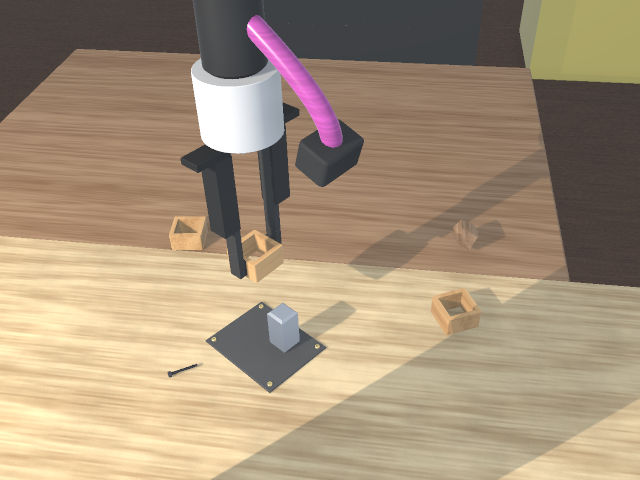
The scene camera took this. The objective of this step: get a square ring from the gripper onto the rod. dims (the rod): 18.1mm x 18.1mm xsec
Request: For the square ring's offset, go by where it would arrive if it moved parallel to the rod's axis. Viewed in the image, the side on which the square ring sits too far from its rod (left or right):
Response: Left
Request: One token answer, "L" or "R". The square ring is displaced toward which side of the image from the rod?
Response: L
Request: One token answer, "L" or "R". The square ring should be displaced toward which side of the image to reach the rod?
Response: R
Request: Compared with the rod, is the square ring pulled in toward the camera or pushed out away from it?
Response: Pushed out
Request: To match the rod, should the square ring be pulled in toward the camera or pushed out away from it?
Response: Pulled in
